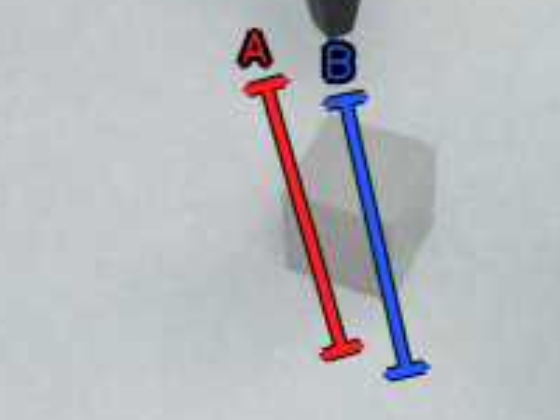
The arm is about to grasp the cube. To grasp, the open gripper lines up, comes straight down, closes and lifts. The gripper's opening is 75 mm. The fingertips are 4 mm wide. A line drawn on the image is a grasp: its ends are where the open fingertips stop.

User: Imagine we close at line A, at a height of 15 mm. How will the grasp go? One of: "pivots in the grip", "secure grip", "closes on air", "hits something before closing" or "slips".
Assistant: slips
